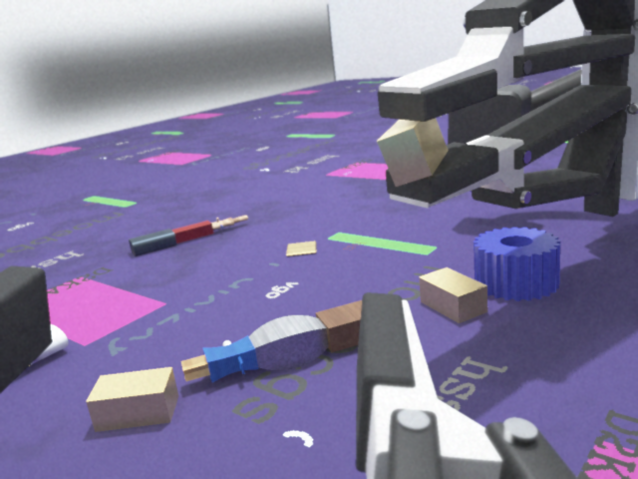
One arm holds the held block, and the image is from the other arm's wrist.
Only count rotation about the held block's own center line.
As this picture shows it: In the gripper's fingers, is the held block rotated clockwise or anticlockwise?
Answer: Anticlockwise
